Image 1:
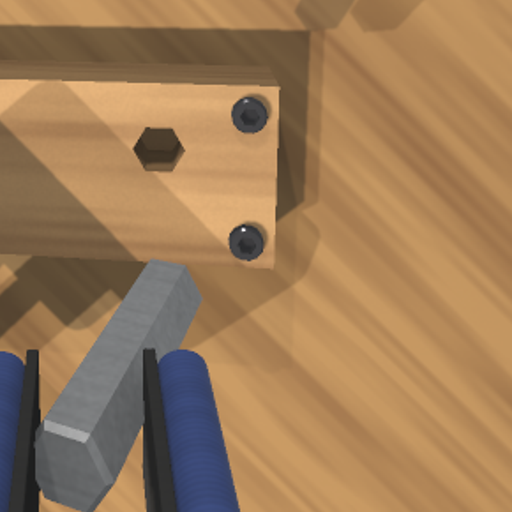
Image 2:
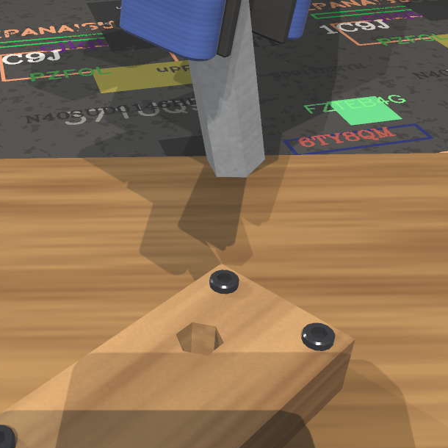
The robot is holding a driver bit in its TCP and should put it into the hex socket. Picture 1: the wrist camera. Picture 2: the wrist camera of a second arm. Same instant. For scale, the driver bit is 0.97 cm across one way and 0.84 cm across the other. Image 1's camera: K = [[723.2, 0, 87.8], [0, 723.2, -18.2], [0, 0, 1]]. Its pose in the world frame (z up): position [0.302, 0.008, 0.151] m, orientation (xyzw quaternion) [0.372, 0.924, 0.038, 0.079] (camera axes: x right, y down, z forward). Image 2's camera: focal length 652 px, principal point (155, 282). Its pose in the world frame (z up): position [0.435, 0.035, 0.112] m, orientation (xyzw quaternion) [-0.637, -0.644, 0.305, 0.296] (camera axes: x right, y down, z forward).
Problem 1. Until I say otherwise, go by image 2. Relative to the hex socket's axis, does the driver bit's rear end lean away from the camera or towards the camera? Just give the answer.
Towards

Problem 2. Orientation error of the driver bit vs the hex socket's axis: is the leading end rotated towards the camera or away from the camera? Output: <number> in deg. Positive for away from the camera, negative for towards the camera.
+13

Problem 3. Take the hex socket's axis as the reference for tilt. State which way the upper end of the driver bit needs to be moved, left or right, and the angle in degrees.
Right, 10 degrees

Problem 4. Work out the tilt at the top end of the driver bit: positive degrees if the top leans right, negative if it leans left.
-10°
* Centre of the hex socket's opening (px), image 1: (158, 149)
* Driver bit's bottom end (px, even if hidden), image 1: (169, 288)
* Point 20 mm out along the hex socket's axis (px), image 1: (156, 192)
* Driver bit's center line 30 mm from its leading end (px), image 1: (80, 443)
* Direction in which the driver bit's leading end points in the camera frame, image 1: [0.39, -0.12, 0.91]
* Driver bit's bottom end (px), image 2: (235, 161)
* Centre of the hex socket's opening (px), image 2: (199, 338)
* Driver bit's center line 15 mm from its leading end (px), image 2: (224, 85)
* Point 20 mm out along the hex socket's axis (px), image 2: (203, 262)
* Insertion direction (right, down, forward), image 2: [0.01, 0.77, 0.64]
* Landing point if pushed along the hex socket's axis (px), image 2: (221, 342)
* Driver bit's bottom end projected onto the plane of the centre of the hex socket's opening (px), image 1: (170, 169)

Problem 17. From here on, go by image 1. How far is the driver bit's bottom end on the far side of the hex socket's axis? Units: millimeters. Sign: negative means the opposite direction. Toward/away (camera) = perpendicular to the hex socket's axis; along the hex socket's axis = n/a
+3.9

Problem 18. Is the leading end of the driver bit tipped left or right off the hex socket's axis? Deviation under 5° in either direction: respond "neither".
Right
